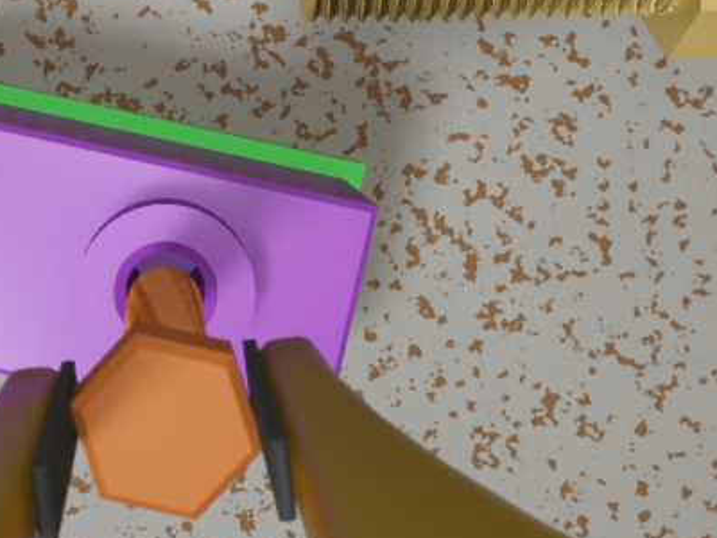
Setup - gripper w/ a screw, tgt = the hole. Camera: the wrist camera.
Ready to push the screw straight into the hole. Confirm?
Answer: Yes. It's lined up and straight, so guide it straight in.
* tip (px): (164, 301)
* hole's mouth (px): (165, 293)
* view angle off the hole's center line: 11°
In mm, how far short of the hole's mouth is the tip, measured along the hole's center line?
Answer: Unclear when looking along the axis: roughly 0 to 18 mm. A look from the side would settle it.
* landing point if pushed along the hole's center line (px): (164, 293)
